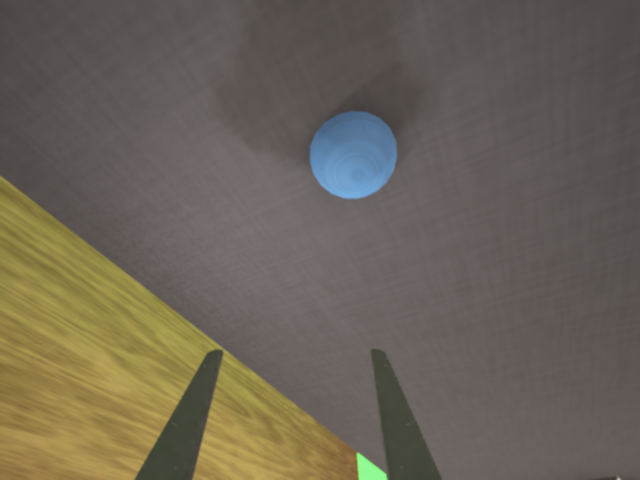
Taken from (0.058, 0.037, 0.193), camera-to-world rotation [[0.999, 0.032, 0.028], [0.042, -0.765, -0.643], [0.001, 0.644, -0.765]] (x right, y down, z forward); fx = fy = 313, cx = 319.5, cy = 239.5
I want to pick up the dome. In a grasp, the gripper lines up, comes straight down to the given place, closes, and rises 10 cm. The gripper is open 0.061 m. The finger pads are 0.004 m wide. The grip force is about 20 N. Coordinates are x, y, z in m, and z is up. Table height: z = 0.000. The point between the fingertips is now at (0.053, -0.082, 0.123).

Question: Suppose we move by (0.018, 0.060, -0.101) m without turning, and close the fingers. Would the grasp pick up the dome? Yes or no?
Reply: No

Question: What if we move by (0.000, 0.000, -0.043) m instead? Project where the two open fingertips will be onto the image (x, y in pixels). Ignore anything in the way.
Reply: (242, 275) and (359, 275)

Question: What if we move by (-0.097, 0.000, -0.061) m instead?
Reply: (72, 247) and (182, 247)

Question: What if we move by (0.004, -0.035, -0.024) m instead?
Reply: (251, 345) and (363, 345)

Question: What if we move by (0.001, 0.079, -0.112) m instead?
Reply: (251, 76) and (367, 76)

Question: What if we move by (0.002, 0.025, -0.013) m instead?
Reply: (226, 289) and (380, 288)

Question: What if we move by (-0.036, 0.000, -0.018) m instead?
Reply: (153, 314) and (287, 313)

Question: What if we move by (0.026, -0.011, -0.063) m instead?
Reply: (295, 264) and (398, 264)

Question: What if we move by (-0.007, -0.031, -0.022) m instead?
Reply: (229, 344) and (344, 344)
